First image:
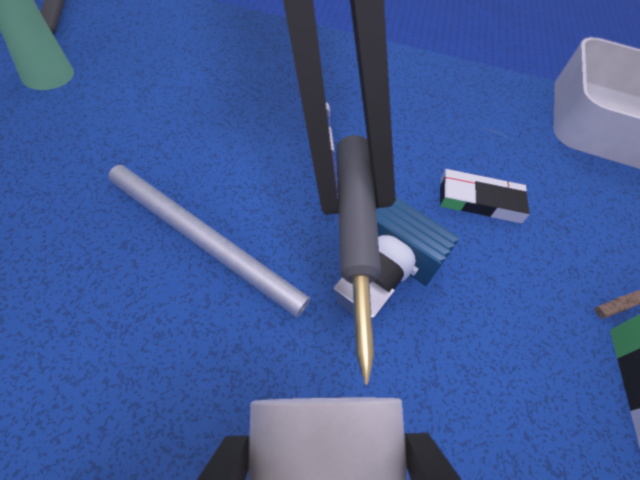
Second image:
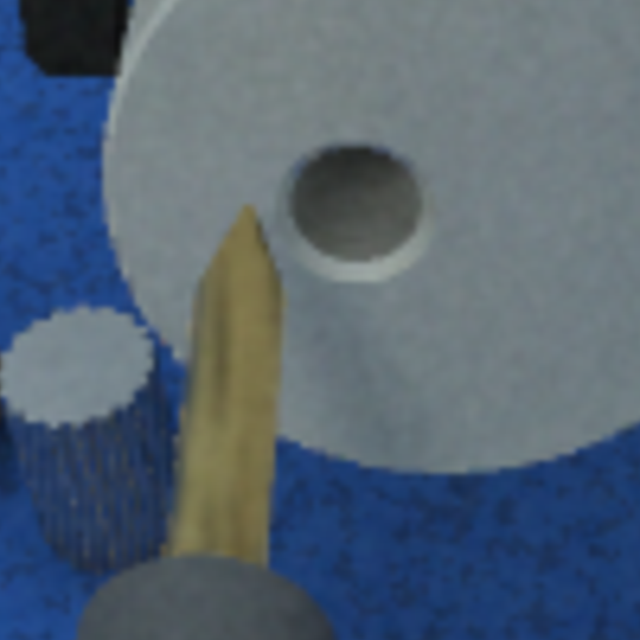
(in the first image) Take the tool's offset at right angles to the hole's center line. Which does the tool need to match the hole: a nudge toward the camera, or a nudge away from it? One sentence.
It needs a nudge away from the camera.
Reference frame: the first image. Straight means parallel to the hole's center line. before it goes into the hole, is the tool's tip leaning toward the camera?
yes
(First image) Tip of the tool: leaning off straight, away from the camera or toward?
Toward
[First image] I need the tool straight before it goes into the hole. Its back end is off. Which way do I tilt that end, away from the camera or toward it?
Toward the camera.
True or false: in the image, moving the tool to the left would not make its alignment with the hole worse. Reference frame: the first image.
True
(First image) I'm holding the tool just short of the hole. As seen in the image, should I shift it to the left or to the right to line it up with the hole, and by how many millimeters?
To the left, 6.6 mm
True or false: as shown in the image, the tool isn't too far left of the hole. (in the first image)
True
